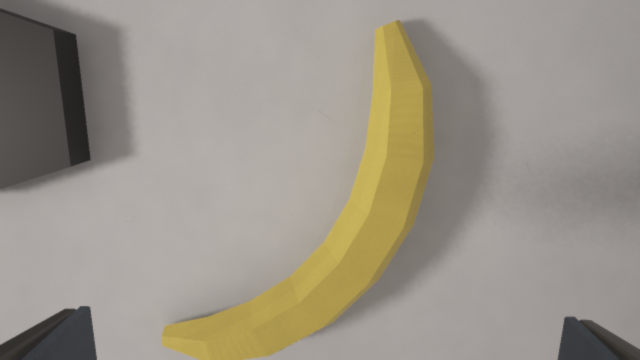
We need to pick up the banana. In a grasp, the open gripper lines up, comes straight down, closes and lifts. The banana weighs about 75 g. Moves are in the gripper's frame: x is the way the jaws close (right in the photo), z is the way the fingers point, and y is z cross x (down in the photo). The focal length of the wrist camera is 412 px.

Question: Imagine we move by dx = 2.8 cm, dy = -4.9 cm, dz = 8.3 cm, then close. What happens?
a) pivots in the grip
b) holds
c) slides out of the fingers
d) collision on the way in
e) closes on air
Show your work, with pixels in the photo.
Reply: Open fingertips: (265, 107) and (533, 110)
Their height above the table: 0.9 cm
Way in: clear.
The fingers overlap it by 1.4 cm from their tips.
Width at the pads: 2.5 cm
Once gripped, the pads press on it about 5° from head-on.
Weight: about 75 g
Center of mass: (330, 245), 6.5 cm horizontally from the middle of where it's gripped
The pads can hold that.
Answer: b

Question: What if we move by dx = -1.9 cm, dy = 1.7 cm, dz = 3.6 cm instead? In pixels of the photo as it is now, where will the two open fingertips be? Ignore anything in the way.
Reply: (104, 317) and (428, 324)

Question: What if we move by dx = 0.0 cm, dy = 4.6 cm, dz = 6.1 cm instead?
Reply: (192, 348) and (457, 354)
